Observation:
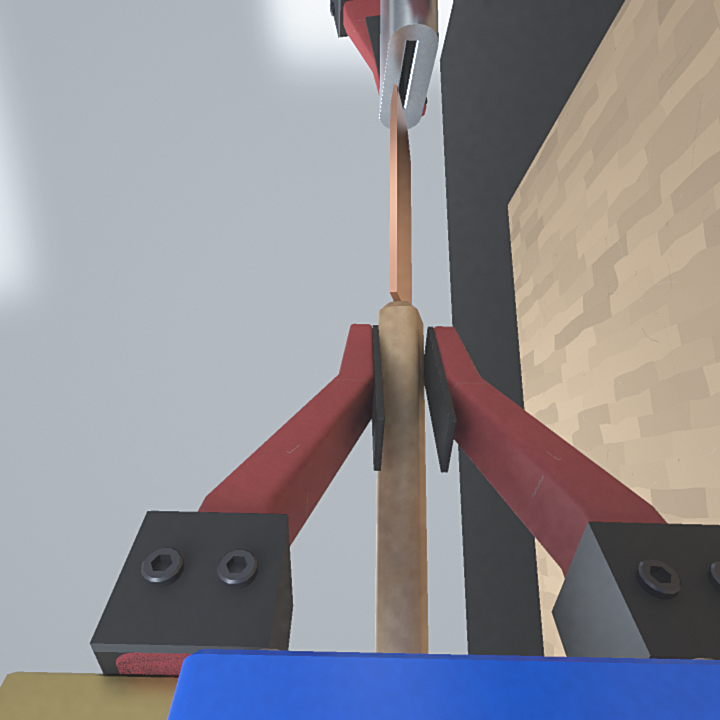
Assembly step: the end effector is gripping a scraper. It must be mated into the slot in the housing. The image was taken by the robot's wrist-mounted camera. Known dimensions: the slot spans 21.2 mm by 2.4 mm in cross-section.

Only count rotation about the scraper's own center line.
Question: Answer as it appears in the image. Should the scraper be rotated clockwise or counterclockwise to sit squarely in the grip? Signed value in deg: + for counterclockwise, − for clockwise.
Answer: -16
